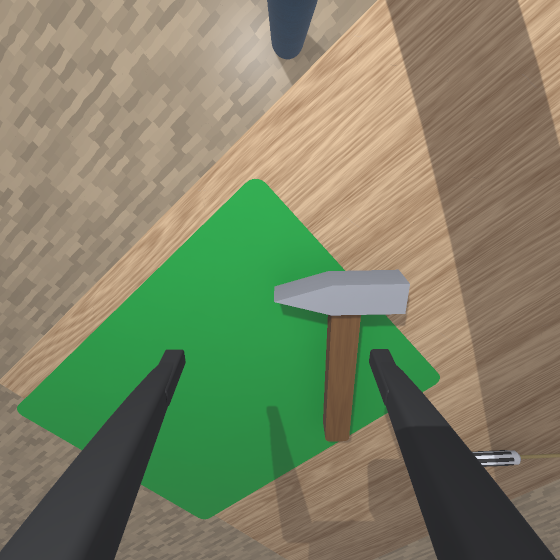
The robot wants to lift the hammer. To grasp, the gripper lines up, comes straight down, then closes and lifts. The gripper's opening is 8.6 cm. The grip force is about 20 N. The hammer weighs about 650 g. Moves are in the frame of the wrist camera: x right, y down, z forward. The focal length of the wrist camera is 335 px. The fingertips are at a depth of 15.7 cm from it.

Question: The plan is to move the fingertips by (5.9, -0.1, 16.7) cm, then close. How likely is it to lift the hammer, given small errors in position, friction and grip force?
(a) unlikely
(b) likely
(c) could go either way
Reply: b
